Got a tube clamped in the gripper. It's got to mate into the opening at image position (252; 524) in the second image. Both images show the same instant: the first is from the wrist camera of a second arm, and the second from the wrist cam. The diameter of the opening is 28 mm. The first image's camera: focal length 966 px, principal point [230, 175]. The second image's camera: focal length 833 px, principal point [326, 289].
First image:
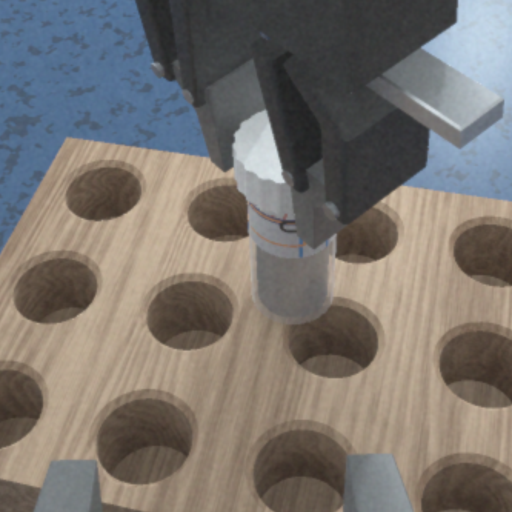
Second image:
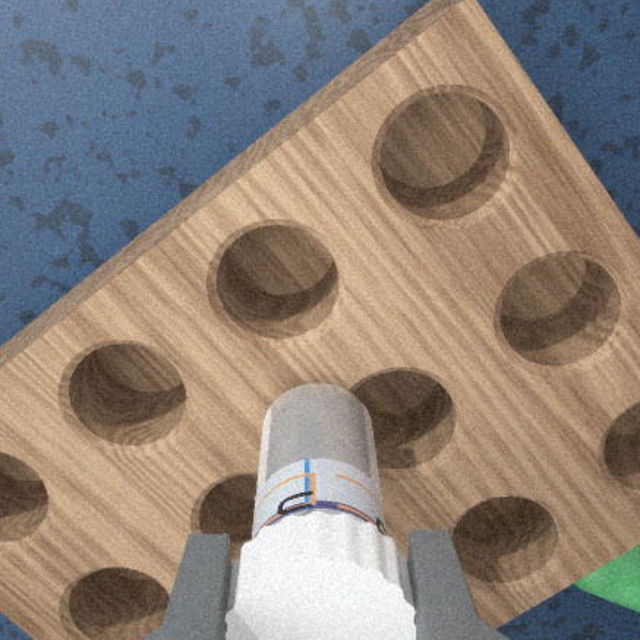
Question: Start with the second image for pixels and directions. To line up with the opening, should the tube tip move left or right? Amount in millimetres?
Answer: left, 15 mm
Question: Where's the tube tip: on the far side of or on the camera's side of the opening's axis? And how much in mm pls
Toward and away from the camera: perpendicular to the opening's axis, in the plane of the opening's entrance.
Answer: camera's side, 30 mm
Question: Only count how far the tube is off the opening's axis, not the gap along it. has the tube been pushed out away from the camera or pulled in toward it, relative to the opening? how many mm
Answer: pulled in toward the camera, 30 mm
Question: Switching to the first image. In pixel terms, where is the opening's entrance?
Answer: [189, 310]
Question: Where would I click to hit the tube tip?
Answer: [292, 293]
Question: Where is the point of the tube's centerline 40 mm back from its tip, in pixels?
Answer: [292, 206]
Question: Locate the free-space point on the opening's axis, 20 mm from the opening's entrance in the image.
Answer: [184, 269]
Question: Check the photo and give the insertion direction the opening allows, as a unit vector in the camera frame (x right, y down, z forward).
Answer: [0.04, 0.72, 0.69]
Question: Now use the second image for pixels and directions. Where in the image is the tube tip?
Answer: [317, 429]
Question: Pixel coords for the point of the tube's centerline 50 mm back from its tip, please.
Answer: [320, 573]
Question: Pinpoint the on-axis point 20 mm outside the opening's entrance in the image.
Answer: [247, 579]
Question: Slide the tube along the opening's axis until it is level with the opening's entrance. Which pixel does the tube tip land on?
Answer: [317, 425]
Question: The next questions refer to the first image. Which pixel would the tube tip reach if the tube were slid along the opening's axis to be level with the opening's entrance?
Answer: [292, 297]
